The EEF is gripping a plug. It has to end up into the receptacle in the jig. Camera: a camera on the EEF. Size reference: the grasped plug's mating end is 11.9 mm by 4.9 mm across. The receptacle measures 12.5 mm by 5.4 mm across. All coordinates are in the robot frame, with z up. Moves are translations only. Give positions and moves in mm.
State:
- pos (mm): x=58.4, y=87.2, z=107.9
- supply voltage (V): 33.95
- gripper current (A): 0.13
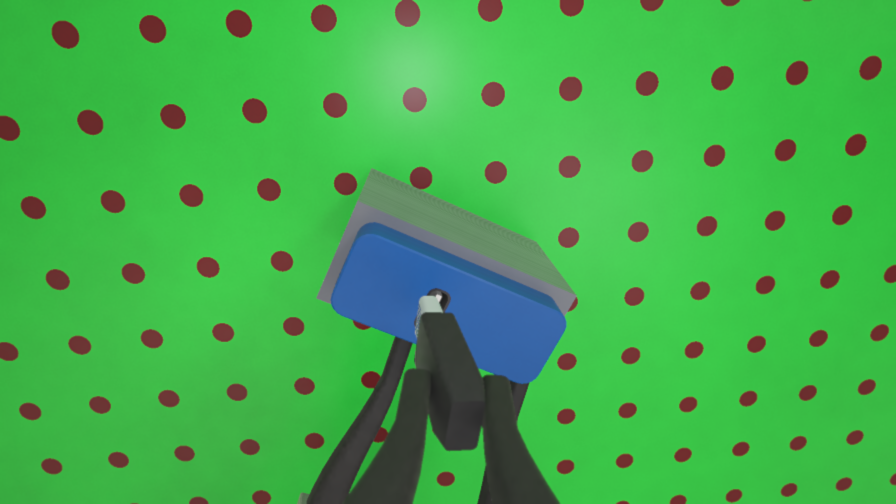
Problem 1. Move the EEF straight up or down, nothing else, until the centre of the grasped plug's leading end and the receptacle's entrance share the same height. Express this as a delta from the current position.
x=0.0, y=0.0, z=-10.9
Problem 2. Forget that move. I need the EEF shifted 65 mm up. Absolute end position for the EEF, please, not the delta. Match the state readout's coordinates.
x=58.4, y=87.2, z=172.9
